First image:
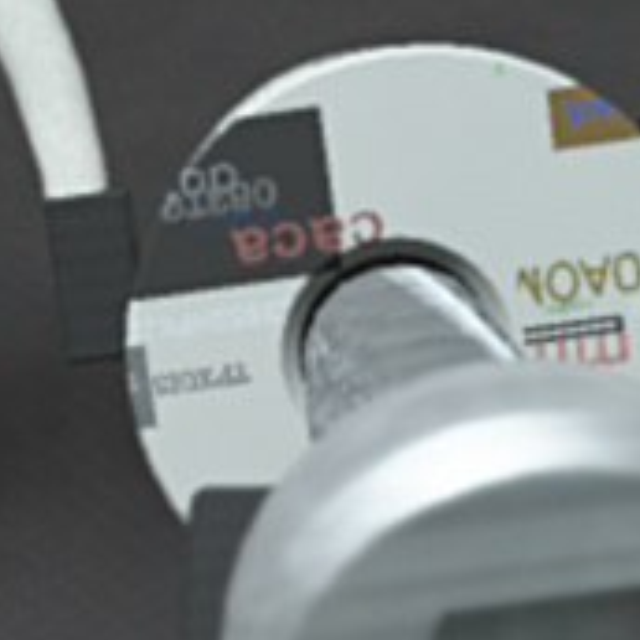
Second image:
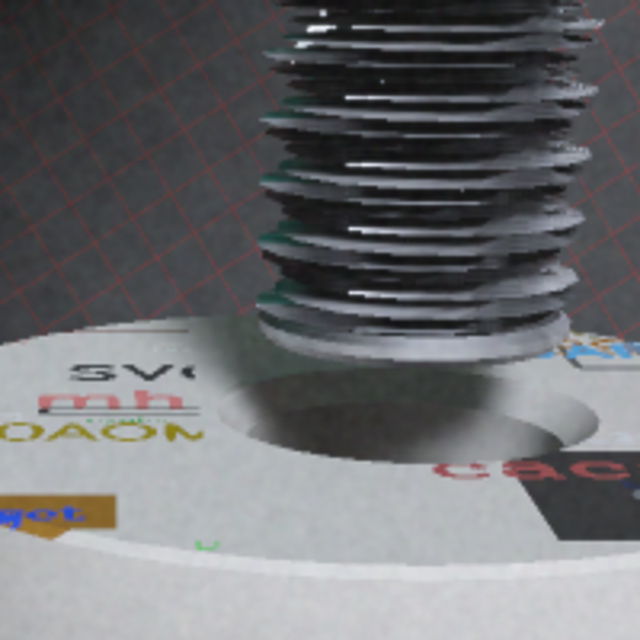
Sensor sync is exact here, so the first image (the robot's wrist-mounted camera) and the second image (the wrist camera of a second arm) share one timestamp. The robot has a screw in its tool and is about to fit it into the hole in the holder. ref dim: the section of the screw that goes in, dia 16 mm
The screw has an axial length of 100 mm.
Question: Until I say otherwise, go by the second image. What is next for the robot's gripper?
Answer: It's lined up and straight, so push it straight in.
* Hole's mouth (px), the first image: (397, 353)
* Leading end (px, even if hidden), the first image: (400, 361)
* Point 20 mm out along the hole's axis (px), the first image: (413, 390)
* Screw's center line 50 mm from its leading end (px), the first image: (451, 485)
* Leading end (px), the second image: (411, 335)
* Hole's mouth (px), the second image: (406, 412)
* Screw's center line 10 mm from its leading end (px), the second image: (426, 121)
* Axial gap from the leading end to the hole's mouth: 4 mm
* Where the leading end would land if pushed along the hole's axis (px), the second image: (406, 411)
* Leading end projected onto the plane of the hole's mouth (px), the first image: (397, 354)
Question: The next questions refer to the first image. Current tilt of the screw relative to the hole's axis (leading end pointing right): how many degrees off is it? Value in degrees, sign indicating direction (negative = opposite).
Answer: 0
